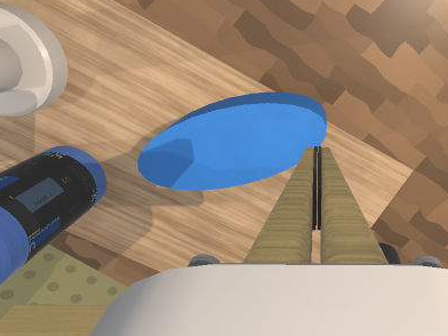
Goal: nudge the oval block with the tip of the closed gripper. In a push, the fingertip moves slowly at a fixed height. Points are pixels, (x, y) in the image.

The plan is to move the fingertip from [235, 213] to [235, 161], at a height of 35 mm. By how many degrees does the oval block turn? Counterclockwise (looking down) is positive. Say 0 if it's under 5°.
0
